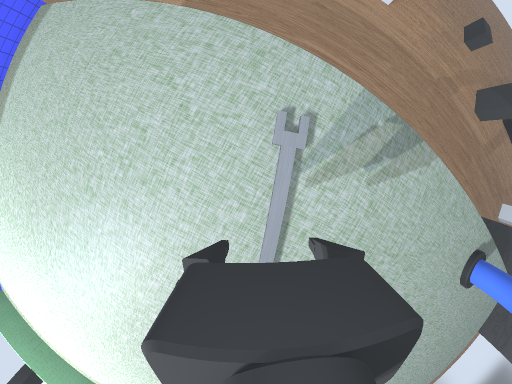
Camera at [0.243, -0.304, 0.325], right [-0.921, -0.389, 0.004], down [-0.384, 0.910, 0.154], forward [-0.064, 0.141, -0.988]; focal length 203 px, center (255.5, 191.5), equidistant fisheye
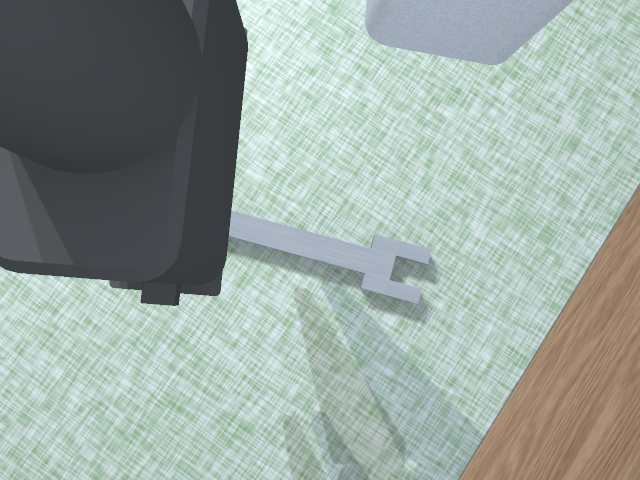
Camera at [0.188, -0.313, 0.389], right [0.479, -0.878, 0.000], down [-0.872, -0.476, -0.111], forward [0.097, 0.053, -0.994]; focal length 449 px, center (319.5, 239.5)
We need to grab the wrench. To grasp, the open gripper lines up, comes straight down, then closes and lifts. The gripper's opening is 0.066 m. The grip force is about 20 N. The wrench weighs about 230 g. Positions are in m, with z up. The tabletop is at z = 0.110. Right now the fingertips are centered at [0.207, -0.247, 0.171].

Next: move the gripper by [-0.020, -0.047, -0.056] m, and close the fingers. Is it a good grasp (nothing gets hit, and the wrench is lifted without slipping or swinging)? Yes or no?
Yes

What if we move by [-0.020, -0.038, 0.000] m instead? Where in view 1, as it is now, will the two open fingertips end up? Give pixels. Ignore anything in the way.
[270, 212] and [348, 209]

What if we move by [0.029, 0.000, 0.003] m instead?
[195, 232] and [278, 231]

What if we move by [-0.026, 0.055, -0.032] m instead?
[237, 282] and [298, 280]

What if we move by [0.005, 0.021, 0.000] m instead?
[215, 262] and [292, 261]
